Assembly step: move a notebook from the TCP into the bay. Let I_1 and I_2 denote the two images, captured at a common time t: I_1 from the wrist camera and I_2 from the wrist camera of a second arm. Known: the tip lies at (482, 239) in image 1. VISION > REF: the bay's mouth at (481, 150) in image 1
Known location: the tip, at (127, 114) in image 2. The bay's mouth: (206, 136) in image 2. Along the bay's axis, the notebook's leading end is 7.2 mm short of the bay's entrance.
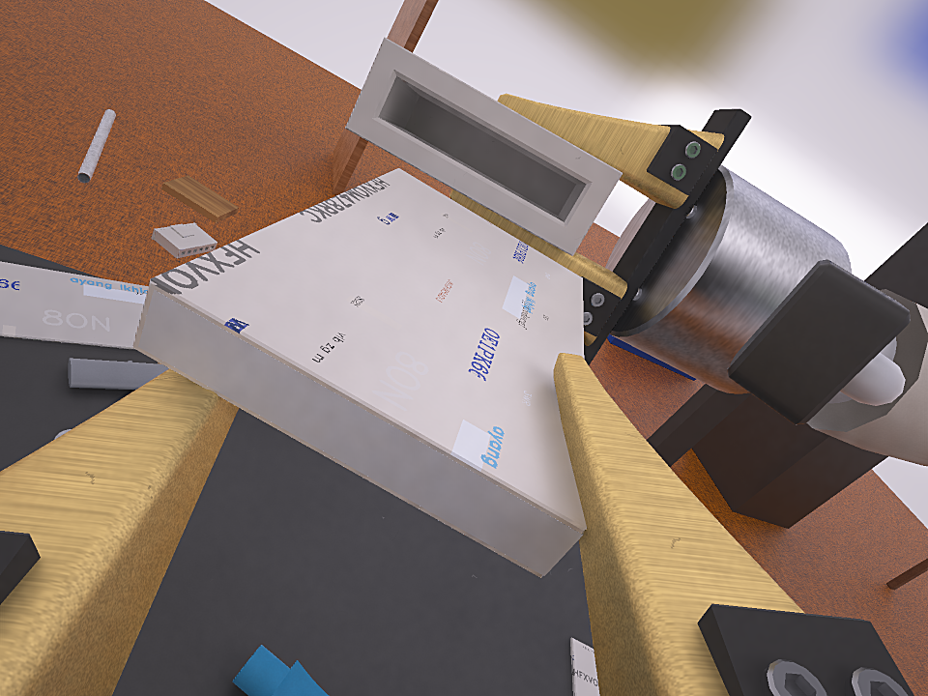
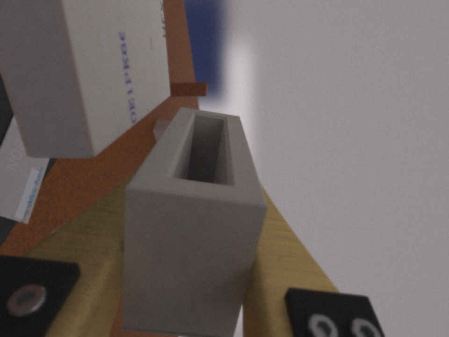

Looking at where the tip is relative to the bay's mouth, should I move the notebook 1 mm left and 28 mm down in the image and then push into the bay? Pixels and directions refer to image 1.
No. That move goes the wrong way. Swing the notebook's tail end 4 deg right and 9 deg up in the image, pivoting on its tip. Shift the notebook 1 mm left and 28 mm up in the image. Then guide it straight in.

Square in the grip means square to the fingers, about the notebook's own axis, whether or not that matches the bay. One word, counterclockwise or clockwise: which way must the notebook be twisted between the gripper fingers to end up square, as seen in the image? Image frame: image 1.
counterclockwise

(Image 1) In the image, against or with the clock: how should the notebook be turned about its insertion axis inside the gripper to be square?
against the clock

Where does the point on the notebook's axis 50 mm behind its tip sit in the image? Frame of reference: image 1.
(451, 288)

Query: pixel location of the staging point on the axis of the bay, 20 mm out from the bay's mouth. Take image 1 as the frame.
(476, 146)

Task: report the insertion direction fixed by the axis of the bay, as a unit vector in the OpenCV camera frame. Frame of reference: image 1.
[0.12, -0.28, 0.95]

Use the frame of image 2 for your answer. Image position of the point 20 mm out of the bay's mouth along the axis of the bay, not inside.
(215, 78)

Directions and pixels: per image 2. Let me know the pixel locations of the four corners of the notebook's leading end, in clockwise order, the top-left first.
(27, 157), (141, 96), (170, 96), (95, 157)

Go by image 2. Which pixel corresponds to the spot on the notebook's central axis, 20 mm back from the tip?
(115, 38)

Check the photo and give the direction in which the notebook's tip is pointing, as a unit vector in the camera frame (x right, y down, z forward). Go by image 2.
[0.01, 0.92, 0.40]

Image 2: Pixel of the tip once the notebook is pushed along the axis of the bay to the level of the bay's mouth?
(126, 138)

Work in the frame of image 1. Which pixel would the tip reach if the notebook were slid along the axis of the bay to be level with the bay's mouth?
(484, 237)
